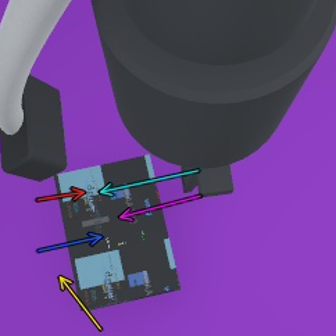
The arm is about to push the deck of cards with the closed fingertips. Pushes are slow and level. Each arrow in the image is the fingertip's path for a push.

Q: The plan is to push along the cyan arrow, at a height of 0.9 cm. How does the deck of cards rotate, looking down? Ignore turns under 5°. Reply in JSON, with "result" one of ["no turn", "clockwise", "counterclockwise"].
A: {"result": "counterclockwise"}
